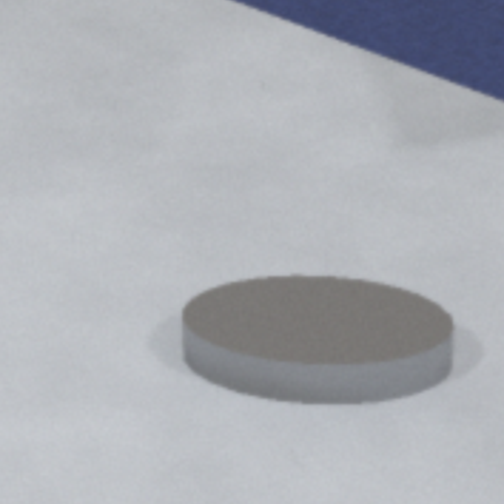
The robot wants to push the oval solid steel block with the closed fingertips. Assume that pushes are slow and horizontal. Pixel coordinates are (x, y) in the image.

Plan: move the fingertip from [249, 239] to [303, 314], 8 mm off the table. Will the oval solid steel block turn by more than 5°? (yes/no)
no
